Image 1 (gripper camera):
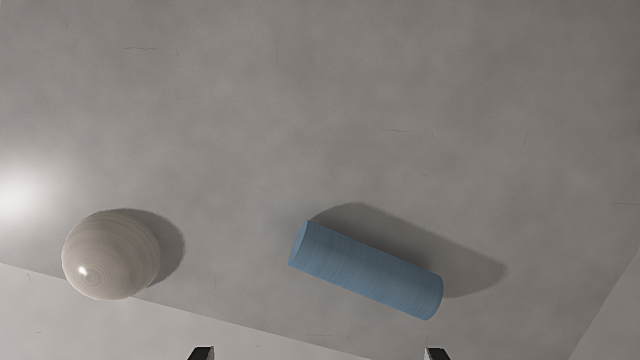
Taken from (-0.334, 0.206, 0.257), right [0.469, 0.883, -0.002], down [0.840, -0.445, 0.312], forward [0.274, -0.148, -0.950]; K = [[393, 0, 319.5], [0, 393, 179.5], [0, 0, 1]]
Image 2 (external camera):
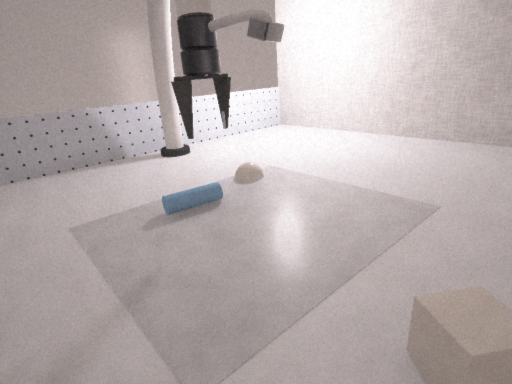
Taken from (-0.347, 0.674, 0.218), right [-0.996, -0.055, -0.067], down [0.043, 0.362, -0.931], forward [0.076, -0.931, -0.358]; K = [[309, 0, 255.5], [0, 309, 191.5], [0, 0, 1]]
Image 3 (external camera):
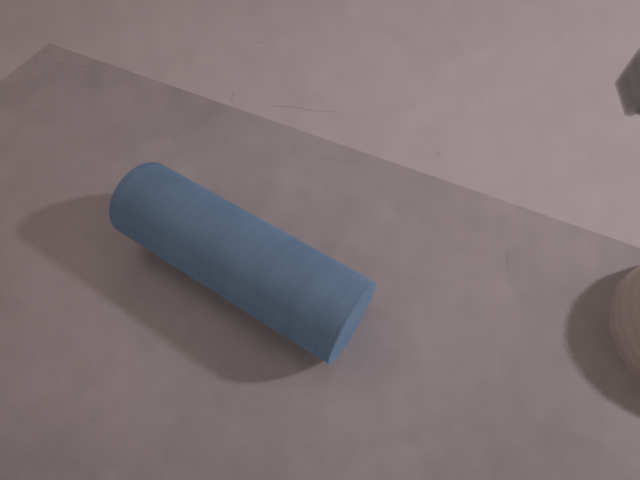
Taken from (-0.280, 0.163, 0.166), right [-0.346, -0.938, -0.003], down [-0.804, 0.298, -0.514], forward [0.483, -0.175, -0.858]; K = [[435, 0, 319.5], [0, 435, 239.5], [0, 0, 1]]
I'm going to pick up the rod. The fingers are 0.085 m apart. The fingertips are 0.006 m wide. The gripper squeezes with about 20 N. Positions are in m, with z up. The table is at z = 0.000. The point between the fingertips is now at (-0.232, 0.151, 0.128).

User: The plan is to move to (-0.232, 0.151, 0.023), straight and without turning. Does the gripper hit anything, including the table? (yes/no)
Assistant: no

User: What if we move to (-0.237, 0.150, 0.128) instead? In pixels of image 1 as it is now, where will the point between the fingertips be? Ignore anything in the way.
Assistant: (312, 344)
